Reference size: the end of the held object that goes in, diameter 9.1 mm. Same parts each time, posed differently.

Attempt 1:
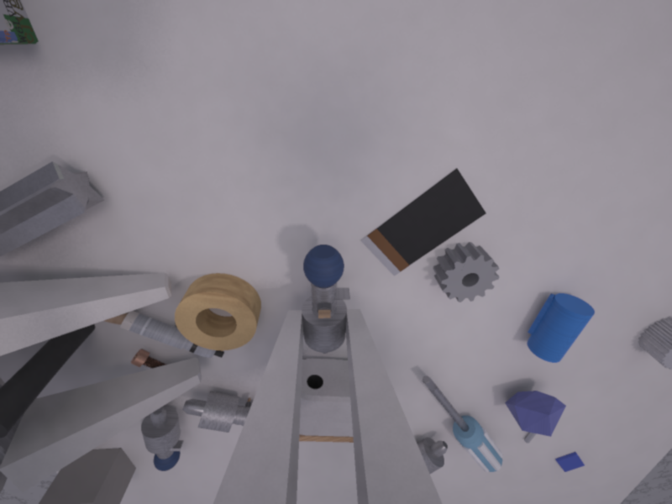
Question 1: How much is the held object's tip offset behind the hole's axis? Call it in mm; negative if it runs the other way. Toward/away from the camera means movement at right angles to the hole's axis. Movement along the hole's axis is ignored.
+0.5
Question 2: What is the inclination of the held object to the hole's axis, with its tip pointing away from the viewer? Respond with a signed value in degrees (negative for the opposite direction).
+6.8
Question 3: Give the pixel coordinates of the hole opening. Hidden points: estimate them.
[315, 381]
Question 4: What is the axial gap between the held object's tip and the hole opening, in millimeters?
27.6

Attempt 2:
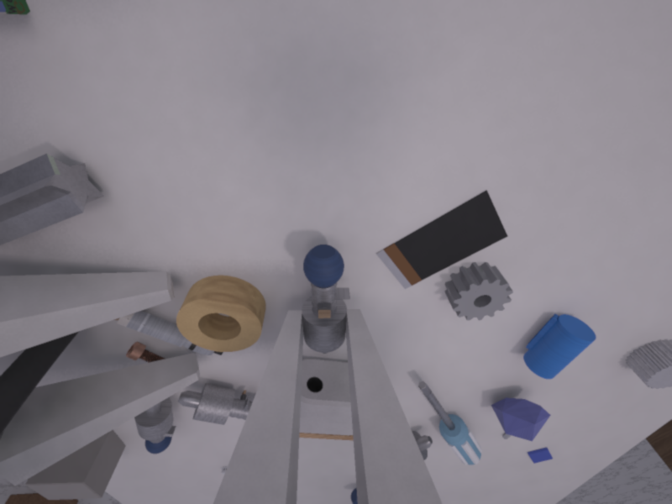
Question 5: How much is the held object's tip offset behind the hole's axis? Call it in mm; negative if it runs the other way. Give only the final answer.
+3.5
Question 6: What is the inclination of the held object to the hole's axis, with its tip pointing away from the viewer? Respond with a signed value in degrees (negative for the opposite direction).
+3.8
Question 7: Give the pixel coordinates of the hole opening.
[314, 384]
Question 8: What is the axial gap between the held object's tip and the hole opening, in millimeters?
29.0

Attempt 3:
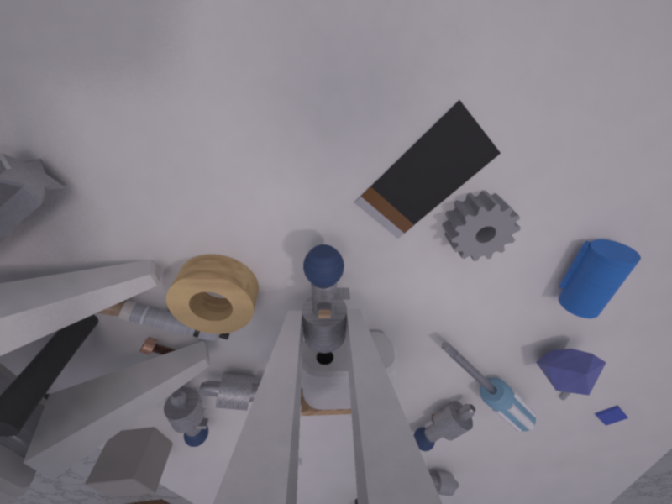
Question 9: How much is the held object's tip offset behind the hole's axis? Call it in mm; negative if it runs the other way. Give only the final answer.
-0.3
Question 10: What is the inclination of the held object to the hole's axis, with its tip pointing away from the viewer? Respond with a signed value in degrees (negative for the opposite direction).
0.0
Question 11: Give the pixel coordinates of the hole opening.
[325, 357]
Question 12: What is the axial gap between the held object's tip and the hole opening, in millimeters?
7.7

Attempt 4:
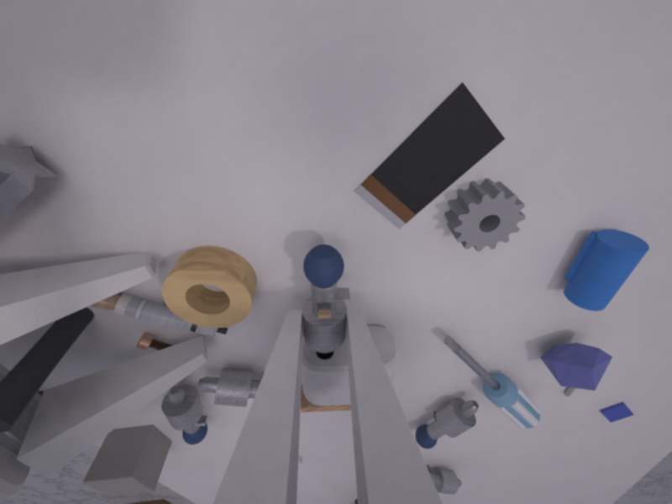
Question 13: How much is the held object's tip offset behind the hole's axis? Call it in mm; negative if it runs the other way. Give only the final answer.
0.0
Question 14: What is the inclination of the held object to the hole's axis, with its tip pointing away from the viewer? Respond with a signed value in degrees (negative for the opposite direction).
0.0
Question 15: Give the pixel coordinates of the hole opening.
[325, 351]
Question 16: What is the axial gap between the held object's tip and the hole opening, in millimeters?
2.3

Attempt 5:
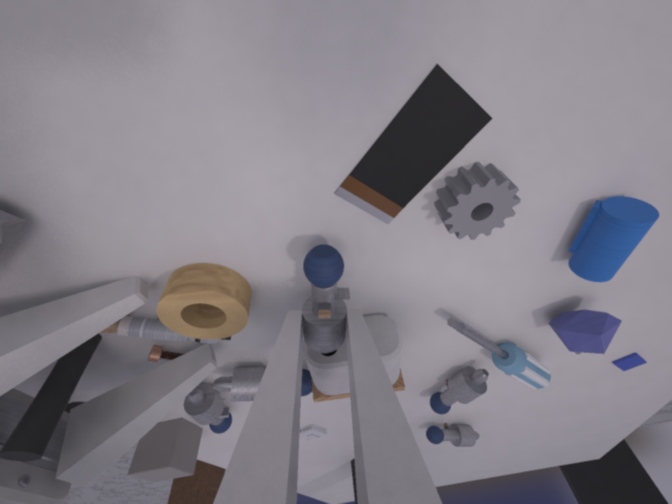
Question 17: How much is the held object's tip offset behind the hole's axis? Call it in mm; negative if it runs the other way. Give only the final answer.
-1.6
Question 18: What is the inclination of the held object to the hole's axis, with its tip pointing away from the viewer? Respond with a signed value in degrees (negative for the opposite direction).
-5.6
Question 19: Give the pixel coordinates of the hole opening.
[328, 348]
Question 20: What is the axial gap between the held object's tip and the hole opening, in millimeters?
2.6

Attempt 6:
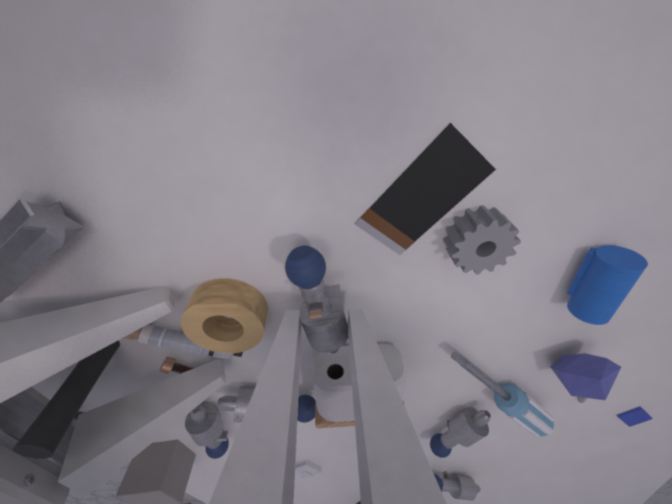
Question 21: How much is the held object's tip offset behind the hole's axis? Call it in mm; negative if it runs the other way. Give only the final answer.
+1.8
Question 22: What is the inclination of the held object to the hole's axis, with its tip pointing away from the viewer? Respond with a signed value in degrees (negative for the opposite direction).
-1.0
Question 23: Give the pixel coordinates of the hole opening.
[335, 371]
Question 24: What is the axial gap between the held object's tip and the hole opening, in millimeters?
18.5

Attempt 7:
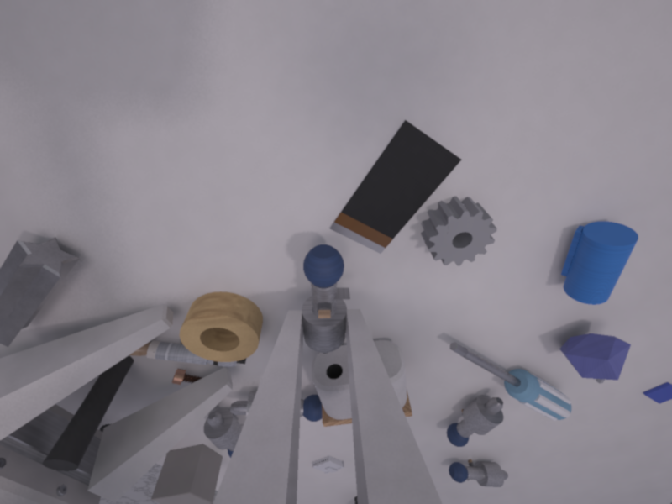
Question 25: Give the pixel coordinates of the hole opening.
[334, 371]
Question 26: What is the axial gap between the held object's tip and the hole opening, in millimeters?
22.2

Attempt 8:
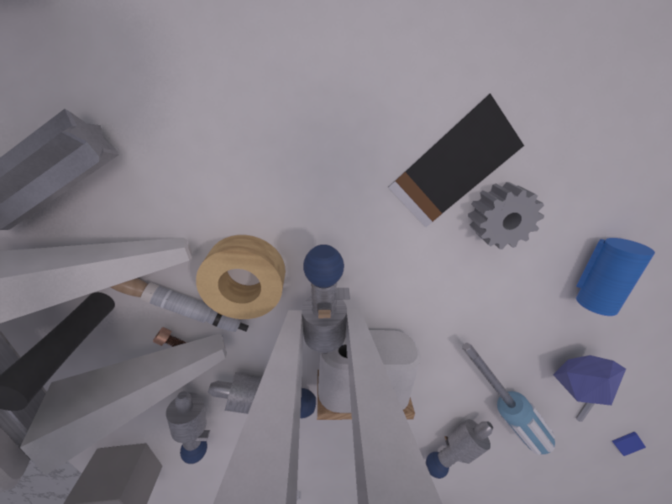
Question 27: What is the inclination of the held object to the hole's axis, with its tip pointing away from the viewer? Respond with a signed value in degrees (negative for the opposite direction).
+8.4
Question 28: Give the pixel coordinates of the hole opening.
[347, 351]
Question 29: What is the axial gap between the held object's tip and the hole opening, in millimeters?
0.6
